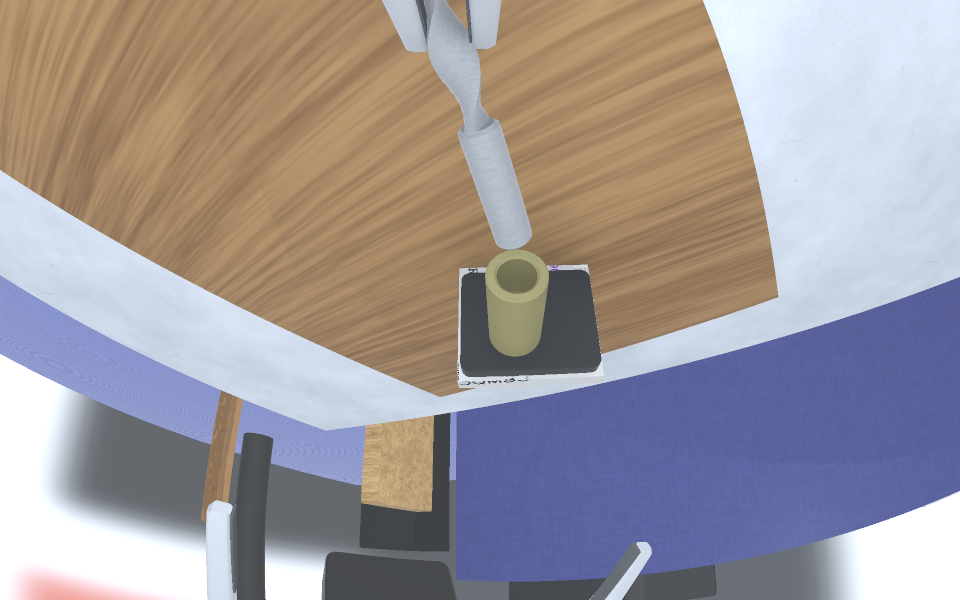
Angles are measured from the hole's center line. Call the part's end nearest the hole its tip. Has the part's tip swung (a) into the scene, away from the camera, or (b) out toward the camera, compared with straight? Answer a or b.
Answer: b
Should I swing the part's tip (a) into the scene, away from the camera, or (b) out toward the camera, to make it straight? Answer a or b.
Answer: a
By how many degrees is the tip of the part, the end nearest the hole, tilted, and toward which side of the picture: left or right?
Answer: 15° to the right
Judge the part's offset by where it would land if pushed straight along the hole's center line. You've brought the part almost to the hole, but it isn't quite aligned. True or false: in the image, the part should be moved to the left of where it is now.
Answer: False
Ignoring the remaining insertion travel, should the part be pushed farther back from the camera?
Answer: No.
